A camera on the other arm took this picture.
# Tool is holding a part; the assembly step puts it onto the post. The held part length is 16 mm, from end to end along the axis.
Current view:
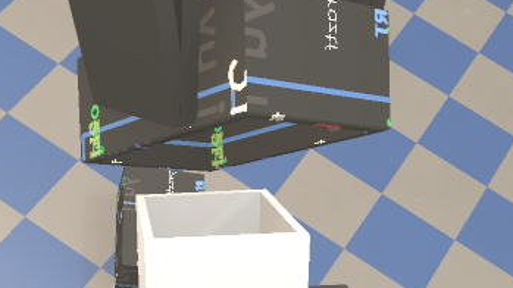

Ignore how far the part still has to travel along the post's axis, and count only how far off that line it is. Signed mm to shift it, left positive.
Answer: 1.9 mm
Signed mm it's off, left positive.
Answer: -1.9 mm
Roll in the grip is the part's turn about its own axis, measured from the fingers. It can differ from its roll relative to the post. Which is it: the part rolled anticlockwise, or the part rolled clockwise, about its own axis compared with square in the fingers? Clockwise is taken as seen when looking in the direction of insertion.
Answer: anticlockwise
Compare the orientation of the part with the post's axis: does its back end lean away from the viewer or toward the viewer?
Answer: away
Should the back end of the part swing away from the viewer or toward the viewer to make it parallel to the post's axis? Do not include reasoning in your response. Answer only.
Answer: toward
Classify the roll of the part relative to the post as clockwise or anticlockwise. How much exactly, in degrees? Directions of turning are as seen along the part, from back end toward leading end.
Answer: 34.0° anticlockwise
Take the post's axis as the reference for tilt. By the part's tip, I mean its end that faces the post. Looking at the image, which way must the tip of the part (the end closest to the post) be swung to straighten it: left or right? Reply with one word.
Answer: left
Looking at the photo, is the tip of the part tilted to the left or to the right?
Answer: To the right.
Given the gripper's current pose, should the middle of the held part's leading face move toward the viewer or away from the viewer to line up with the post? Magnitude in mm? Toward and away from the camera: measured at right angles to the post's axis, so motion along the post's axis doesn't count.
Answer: 5.8 mm toward
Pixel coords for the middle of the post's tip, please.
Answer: [212, 212]
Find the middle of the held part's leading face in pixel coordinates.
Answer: [226, 148]
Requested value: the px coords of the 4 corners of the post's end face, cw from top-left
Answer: [135, 194], [266, 189], [310, 235], [144, 242]
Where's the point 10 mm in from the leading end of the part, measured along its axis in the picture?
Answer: [223, 76]
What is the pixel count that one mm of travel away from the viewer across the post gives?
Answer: 1.5
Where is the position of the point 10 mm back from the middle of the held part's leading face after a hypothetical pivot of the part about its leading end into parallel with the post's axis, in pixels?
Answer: [226, 74]
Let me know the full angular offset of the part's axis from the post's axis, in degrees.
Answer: 17.7
